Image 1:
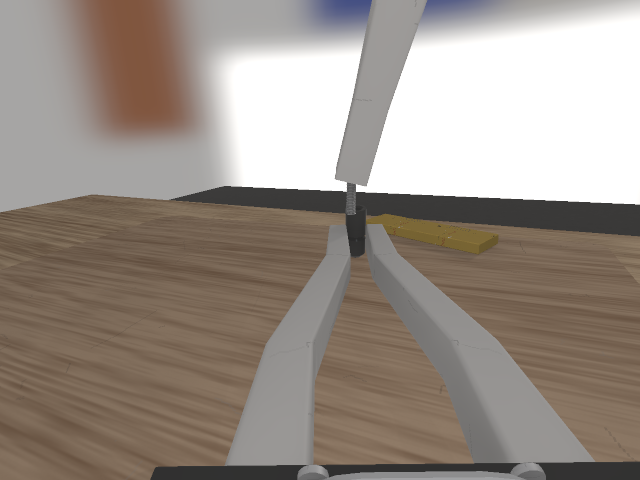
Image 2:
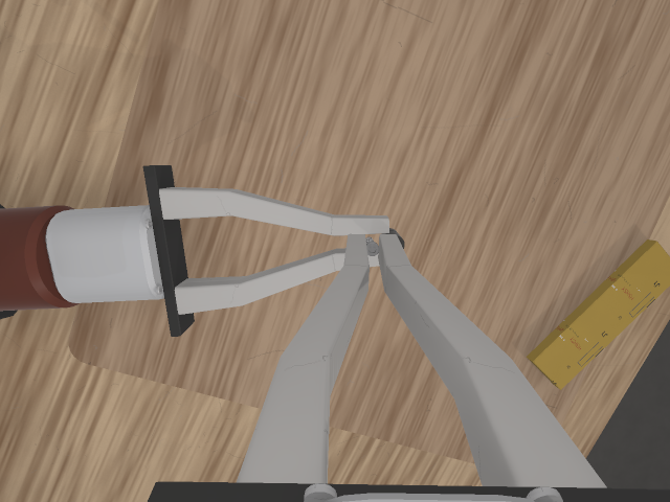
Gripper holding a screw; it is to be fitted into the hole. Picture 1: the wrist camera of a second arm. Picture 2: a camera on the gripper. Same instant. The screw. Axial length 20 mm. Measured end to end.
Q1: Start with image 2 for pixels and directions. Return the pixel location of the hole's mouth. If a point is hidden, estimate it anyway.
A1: (395, 244)
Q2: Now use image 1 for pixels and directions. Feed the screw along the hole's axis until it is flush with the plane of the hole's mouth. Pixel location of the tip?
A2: (350, 218)
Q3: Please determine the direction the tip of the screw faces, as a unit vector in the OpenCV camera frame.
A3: [0.02, 0.91, 0.42]
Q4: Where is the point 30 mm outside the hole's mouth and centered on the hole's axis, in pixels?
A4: (357, 140)
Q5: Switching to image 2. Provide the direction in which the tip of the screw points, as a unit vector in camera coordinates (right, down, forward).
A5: [0.01, -0.22, 0.98]
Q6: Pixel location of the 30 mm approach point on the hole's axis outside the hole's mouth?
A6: (405, 259)
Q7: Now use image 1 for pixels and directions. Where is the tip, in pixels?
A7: (350, 213)
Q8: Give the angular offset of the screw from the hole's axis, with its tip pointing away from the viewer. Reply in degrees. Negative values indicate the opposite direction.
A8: 0
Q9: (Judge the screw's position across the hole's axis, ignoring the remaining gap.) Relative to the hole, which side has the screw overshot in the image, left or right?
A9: Left
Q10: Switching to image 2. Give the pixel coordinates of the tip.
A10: (369, 240)
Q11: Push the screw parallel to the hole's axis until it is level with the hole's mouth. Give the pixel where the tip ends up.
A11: (368, 239)
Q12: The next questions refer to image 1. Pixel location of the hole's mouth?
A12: (356, 207)
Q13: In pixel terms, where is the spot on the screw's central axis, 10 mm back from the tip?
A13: (351, 190)
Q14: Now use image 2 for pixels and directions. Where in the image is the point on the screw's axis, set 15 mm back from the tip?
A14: (371, 247)
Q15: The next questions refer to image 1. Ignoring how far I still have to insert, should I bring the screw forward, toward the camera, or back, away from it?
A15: I should bring it back.
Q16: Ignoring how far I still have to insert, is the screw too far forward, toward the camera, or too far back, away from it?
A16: It's too far forward.
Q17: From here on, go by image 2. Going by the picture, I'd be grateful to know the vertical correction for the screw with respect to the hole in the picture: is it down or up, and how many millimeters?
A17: Down, 3 mm
